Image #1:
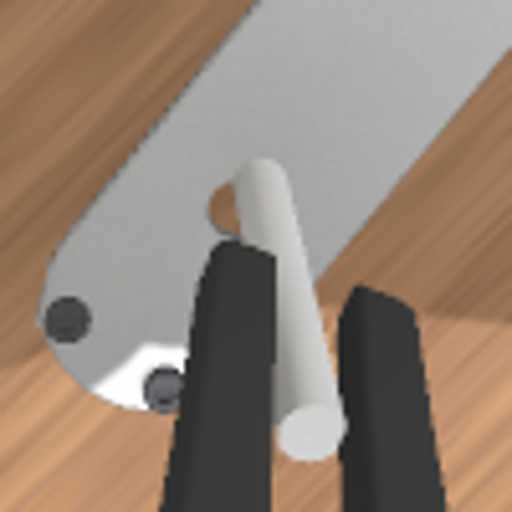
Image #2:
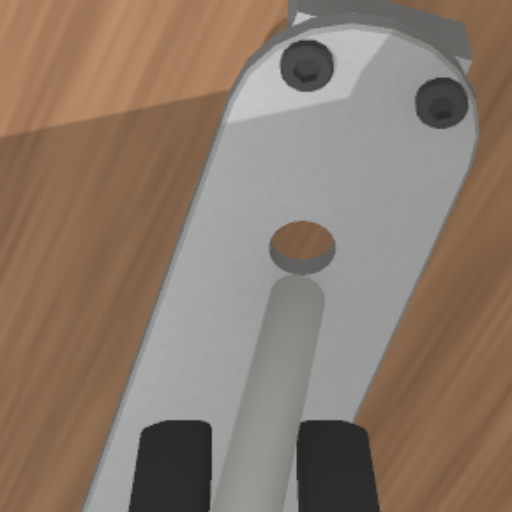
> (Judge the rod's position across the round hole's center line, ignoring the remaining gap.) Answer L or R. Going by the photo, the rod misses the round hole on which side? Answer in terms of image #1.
R
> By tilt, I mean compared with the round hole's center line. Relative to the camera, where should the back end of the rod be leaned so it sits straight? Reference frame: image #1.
Toward the camera
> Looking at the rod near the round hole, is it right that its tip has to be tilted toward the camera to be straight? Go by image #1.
No
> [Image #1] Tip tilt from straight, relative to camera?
12° toward the camera.
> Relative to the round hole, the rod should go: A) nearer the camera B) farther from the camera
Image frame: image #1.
B
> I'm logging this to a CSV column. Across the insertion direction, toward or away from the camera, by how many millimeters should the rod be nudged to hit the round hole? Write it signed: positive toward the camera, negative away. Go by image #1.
-3.5
